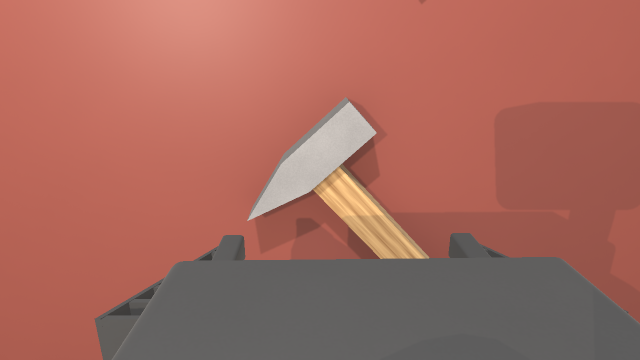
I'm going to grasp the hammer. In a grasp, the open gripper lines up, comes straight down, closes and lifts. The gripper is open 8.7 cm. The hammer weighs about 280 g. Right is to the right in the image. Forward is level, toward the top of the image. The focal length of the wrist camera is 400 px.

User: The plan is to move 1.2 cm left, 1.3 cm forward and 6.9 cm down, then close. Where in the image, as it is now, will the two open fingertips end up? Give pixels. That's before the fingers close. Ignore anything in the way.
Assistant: (242, 170) and (392, 168)

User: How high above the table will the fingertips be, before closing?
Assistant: 0.5 cm

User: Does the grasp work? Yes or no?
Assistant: Yes
